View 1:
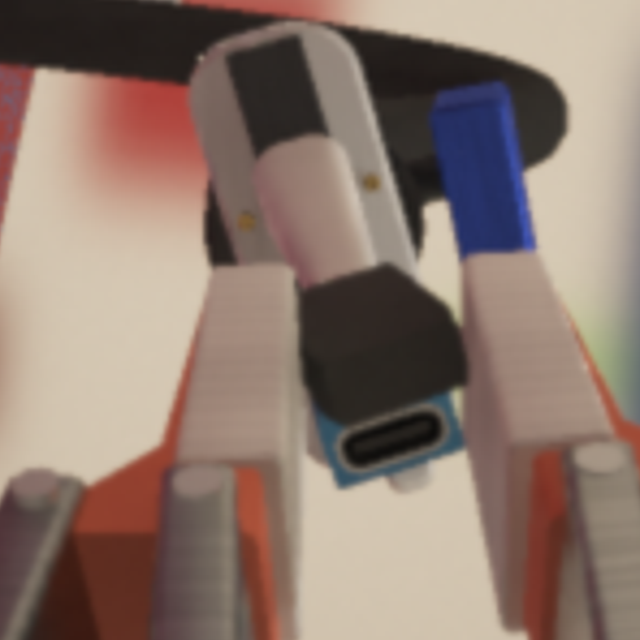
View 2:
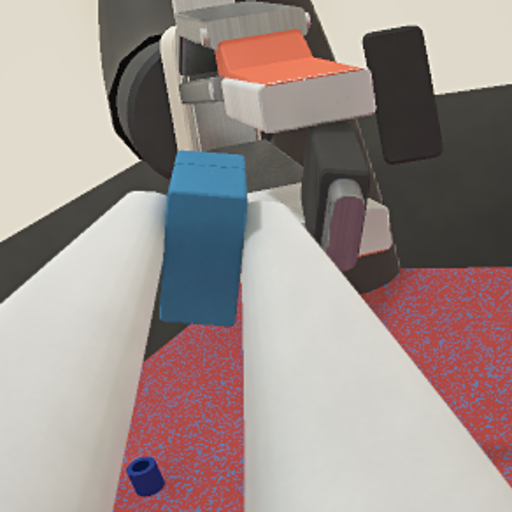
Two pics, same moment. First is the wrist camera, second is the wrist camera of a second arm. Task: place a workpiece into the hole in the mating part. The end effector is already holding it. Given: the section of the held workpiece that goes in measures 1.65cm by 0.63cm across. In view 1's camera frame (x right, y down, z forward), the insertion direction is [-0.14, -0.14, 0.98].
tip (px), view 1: (328, 299)
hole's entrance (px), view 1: (392, 438)
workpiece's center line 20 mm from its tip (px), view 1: (359, 332)
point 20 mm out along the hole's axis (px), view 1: (412, 489)
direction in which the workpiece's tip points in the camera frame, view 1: [-0.25, -0.11, 0.96]
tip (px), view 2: (345, 234)
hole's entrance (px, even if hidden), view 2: (206, 211)
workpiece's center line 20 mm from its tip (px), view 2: (333, 189)
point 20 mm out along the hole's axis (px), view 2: (209, 179)
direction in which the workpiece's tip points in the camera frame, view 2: [-0.10, 0.43, -0.90]
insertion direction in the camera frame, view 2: [-0.10, 0.31, -0.94]
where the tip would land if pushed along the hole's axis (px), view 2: (346, 237)
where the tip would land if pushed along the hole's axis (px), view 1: (327, 296)
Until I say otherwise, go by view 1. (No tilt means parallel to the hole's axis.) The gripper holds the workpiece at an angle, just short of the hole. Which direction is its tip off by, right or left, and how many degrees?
Left, 6.9 degrees
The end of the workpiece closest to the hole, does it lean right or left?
It leans left.
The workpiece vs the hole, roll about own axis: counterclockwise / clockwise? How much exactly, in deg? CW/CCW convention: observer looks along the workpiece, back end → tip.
0.9° clockwise
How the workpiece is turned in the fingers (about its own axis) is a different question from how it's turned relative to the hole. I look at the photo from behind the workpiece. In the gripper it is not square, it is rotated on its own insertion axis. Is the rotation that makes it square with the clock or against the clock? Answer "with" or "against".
with
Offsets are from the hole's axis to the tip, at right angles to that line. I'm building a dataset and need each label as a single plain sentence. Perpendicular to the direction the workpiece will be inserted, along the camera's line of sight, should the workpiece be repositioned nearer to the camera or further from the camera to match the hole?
It should be repositioned further from the camera.
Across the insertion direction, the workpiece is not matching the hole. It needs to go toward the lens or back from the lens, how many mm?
Back from the lens, 27 mm.
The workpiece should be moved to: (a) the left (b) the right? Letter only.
b
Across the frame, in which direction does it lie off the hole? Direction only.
left
